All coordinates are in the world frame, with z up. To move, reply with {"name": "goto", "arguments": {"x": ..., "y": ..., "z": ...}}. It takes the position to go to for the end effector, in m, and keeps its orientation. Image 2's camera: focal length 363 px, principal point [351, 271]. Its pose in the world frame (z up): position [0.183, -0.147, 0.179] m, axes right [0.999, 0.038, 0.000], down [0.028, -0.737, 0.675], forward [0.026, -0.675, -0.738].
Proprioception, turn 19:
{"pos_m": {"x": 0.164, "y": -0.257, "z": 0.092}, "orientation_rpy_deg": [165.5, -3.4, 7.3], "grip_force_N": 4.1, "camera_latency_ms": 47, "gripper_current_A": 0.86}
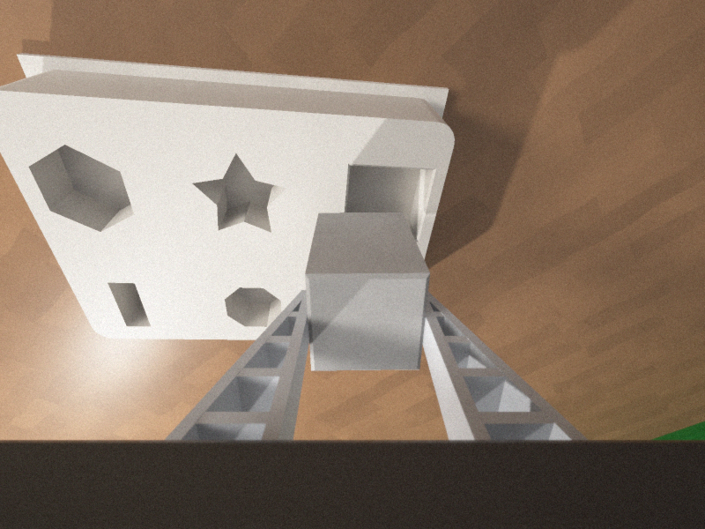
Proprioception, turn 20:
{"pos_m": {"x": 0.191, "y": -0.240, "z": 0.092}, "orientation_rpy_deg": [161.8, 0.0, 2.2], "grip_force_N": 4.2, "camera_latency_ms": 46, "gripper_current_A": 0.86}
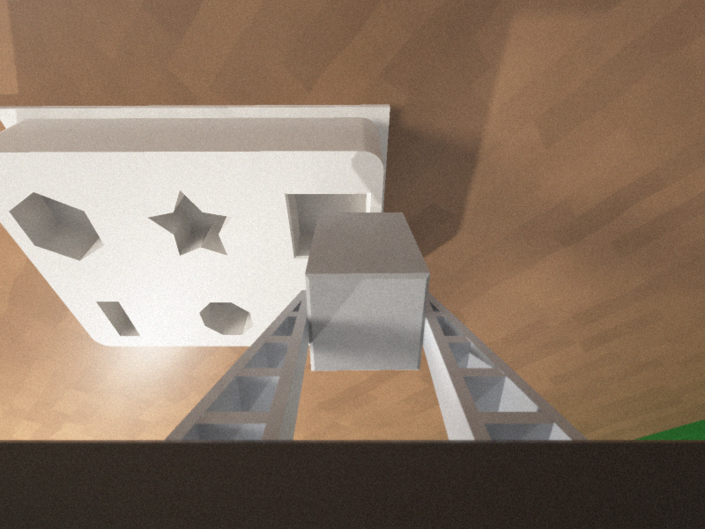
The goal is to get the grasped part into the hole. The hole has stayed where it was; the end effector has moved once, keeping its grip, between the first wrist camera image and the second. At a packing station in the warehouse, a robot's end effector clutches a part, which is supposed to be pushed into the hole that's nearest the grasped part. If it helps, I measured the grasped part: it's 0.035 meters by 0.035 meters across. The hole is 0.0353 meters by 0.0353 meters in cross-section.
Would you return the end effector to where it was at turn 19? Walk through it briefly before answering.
Now at {"x": 0.191, "y": -0.240, "z": 0.092}
Move by {"x": -0.027, "y": -0.017, "z": 0.000}
x: 0.191 - 0.027 = 0.164
y: -0.240 - 0.017 = -0.257
z: 0.092 + 0.000 = 0.092
Final answer: {"name": "goto", "arguments": {"x": 0.164, "y": -0.257, "z": 0.092}}
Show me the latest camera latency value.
46 ms
